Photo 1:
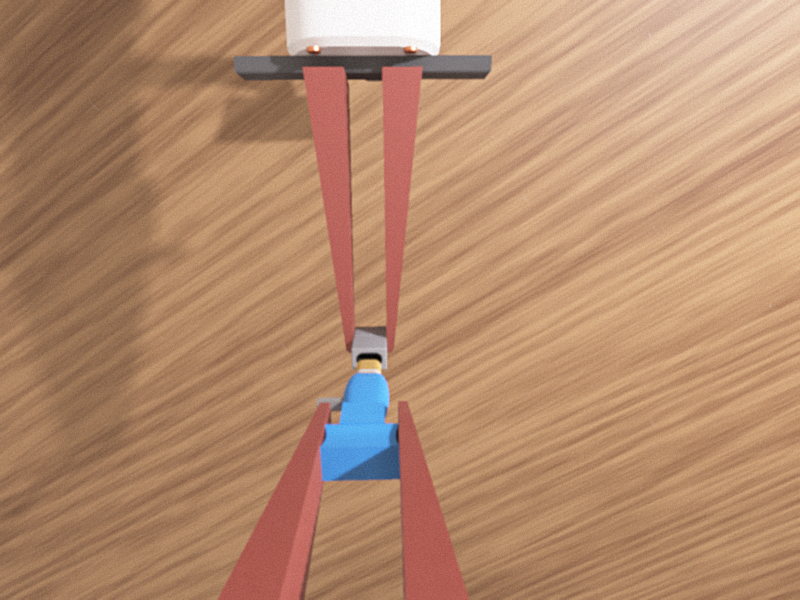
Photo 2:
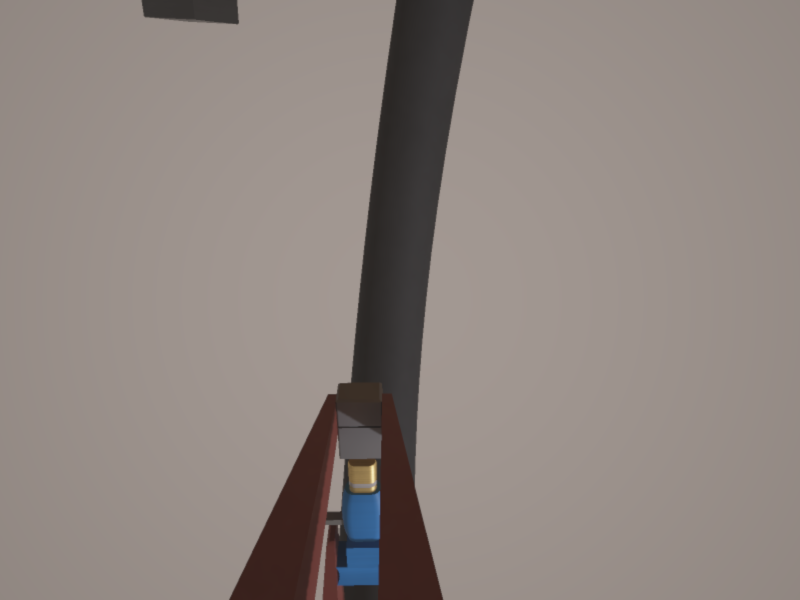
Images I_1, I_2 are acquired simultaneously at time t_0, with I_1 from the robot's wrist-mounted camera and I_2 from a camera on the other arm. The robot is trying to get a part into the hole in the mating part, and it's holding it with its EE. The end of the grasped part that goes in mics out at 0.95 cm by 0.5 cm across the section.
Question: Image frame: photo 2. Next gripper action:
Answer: It's lined up and straight, so slide it straight in.

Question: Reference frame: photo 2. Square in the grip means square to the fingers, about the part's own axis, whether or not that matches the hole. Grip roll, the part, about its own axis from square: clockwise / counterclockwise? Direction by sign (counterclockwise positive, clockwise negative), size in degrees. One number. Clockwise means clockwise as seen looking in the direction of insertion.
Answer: 0

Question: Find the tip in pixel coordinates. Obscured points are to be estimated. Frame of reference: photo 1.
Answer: (368, 365)

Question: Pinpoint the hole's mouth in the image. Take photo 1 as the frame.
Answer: (369, 359)

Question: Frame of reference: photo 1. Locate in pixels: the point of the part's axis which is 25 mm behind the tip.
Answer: (365, 399)

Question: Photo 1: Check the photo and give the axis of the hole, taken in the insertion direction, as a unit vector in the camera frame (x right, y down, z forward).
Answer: [-0.02, -0.33, 0.94]

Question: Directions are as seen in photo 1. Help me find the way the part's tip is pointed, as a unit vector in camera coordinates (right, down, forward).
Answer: [-0.02, -0.33, 0.94]

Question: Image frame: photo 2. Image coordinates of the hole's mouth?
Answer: (361, 448)

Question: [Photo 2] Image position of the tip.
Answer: (362, 461)

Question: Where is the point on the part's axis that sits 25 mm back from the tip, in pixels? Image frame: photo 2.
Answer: (364, 512)

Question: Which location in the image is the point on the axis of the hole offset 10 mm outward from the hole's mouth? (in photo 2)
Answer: (362, 470)

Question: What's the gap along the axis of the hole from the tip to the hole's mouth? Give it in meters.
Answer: 0.0054 m

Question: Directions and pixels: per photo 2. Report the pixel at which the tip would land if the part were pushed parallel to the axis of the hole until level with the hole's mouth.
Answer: (361, 448)

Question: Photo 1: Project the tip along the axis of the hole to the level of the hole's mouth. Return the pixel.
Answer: (369, 359)
